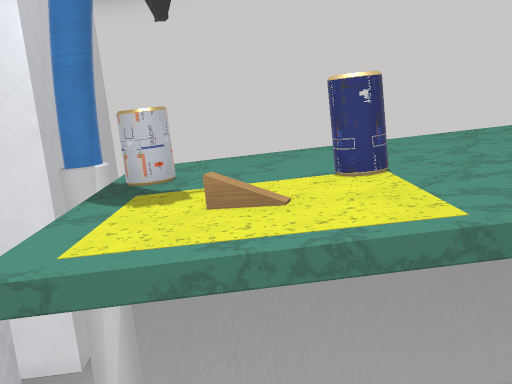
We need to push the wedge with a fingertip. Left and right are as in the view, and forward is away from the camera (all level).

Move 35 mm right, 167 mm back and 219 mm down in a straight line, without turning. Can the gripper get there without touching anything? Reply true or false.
false
